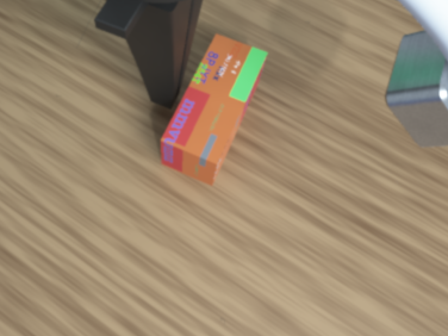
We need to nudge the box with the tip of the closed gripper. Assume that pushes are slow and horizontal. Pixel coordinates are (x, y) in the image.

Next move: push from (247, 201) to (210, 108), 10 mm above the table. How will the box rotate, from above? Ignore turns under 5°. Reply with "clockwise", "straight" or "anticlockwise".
clockwise
